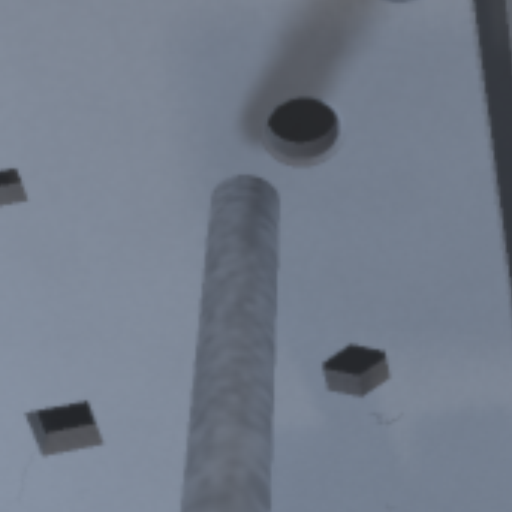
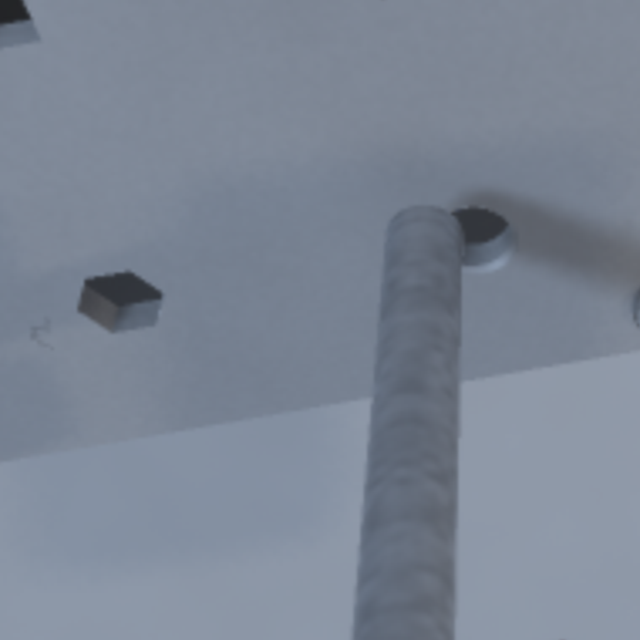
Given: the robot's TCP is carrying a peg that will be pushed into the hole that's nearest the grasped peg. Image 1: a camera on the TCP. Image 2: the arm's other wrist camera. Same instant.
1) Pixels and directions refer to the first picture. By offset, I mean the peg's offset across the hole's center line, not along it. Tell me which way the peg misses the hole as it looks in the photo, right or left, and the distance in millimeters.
Left, 5.1 millimeters

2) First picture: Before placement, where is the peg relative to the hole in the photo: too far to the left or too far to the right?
It's too far to the left.

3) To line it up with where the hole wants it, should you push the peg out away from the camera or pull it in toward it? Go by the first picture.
Pull in

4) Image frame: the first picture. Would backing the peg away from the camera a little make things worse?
Yes

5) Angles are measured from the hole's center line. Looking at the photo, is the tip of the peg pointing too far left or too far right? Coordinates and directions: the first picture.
It's pointing too far right.

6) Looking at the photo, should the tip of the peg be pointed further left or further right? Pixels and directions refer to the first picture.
It should be pointed further left.

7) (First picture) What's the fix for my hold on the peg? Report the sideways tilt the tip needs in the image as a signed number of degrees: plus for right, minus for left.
-4°
